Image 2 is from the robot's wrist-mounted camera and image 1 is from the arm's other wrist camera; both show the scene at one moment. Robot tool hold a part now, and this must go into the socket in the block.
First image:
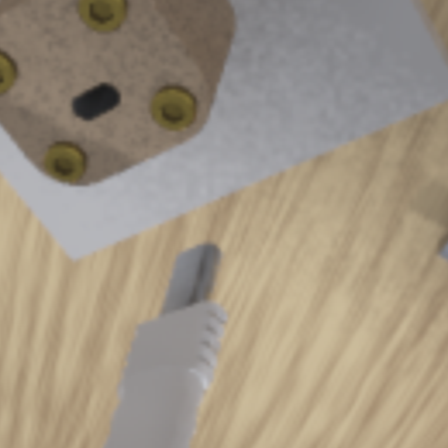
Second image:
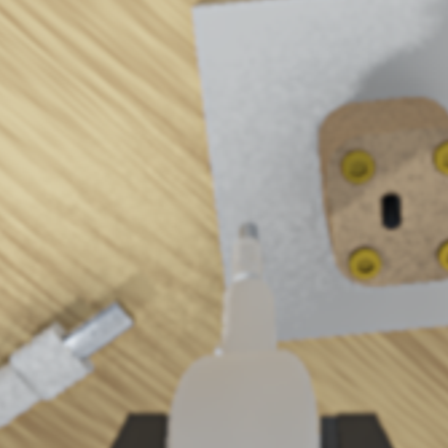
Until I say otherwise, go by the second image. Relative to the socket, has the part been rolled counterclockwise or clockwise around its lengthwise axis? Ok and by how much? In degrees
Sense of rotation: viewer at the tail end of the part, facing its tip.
clockwise, 1 deg
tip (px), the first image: [199, 255]
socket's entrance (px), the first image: [95, 102]
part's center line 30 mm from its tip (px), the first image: [156, 413]
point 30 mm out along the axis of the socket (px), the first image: [30, 239]
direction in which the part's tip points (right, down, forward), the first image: [0.24, -0.63, 0.74]
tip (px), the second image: [249, 240]
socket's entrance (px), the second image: [391, 211]
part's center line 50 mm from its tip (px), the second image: [249, 404]
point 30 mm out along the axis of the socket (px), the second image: [422, 286]
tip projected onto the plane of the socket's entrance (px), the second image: [249, 230]
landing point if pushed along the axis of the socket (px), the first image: [204, 237]
